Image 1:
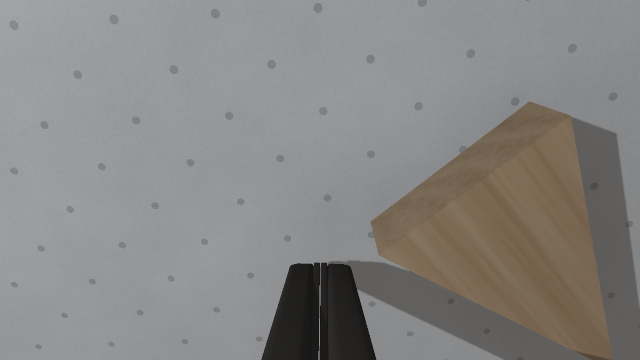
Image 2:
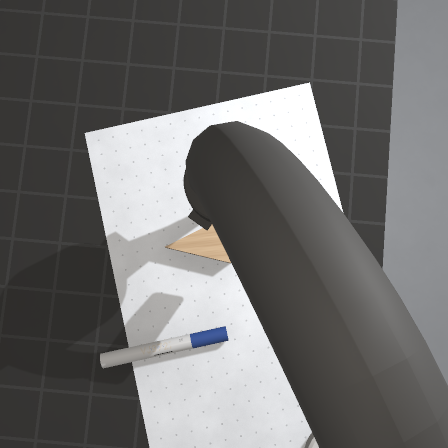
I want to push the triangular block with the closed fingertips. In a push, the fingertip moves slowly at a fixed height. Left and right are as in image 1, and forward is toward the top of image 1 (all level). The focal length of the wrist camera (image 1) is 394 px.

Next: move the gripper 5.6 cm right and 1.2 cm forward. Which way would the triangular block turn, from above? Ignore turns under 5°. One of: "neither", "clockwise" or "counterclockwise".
clockwise
